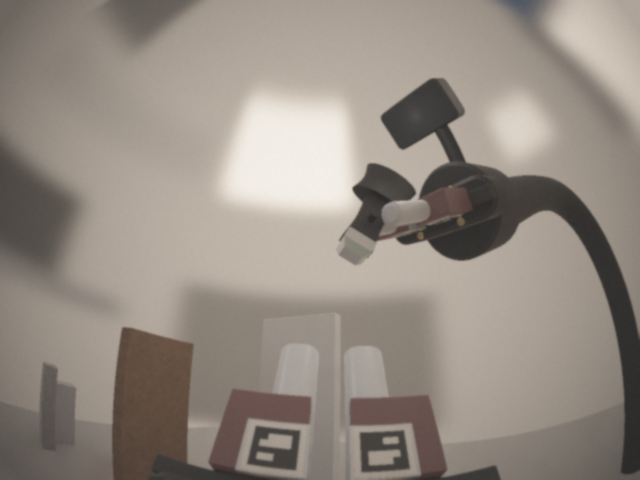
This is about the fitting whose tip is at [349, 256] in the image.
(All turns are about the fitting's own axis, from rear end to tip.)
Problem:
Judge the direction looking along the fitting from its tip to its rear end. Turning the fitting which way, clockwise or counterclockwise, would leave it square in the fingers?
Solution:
Clockwise
